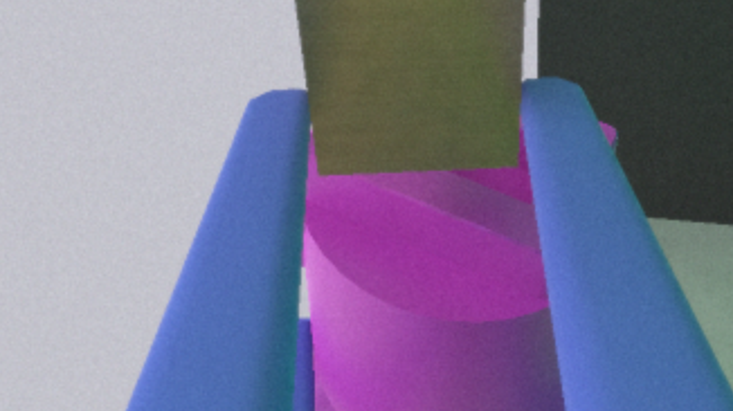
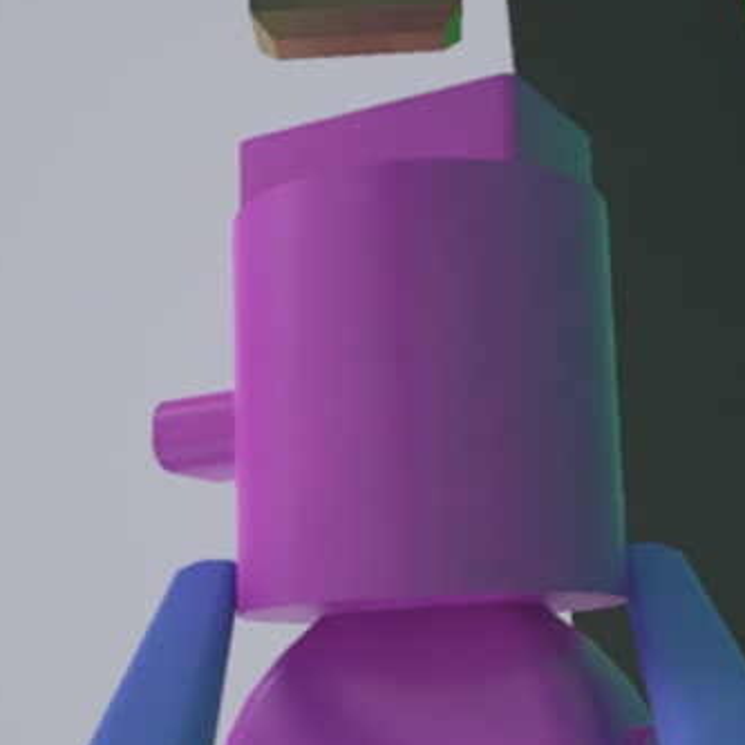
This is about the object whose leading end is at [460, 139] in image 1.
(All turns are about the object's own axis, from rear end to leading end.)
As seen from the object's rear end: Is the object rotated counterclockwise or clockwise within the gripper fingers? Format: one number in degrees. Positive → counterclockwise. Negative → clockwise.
+28.6

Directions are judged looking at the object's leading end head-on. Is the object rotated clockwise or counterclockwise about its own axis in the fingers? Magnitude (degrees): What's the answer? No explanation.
clockwise, 28.6 deg
